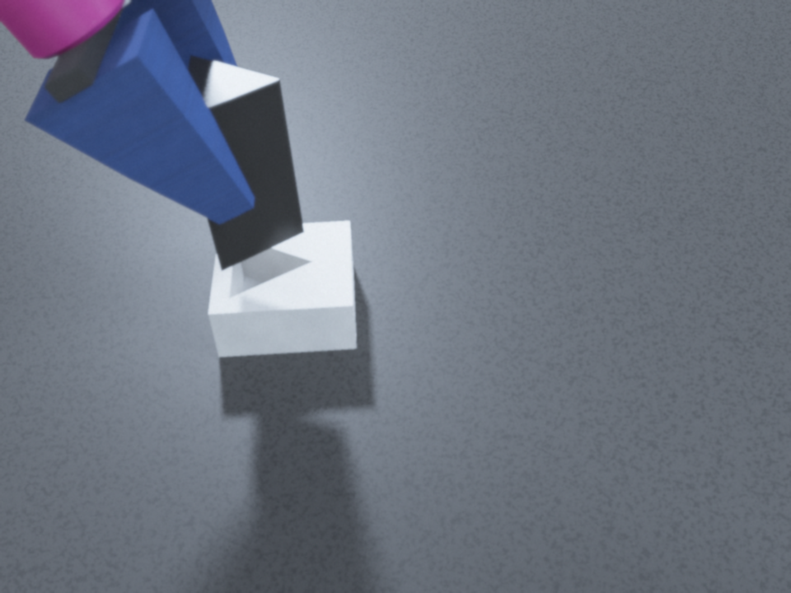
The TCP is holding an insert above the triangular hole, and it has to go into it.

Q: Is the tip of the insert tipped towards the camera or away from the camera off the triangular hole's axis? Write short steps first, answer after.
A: If it were straight, the insert would be seen about 51° from end-on
It's seen about 47° from end-on
Its upper end leans 51 - 47 = 4° towards the camera, so its tip points away from the camera
Answer: away
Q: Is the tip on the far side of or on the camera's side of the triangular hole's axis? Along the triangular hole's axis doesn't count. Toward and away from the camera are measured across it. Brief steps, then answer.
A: Tip at (251, 236), triangular hole at (259, 264)
Gap along the axis ≈ 20.2 mm
Pushed straight in, it lands at (258, 276)
Its miss has a component of 11.2 px towards the camera
Scale that way ≈ 1.72 px/mm
Offset = 11.2 / 1.72 = 6.5 mm
Answer: camera's side
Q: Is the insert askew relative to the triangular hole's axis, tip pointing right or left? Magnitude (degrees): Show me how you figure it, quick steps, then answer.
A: Tip at (251, 236)
50 mm back along its center line: (226, 126)
If it were straight, that would be at (230, 120)
The difference has a component of 4.7 px left
At about 3.09 px/mm, that's 4.7 / 3.09 = 1.5 mm
Its upper end leans asin(1.5 / 50) = 2° that way, so its tip points right
Answer: 2° right
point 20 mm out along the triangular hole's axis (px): (252, 225)
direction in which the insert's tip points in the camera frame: [0.03, 0.66, 0.75]
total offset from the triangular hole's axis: 6.6 mm
